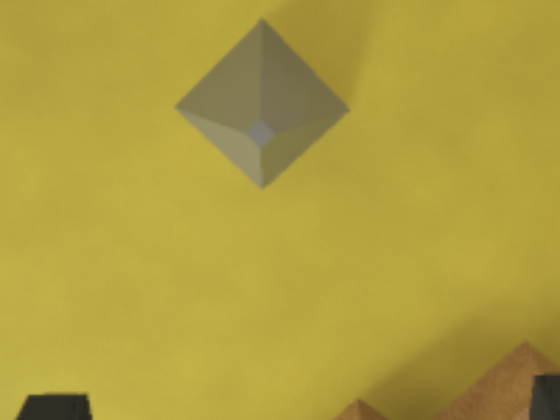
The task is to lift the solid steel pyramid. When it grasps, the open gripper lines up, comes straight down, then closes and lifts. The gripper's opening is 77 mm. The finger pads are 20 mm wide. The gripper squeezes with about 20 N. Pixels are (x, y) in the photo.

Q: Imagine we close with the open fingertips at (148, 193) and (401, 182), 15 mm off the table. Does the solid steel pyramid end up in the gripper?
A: No
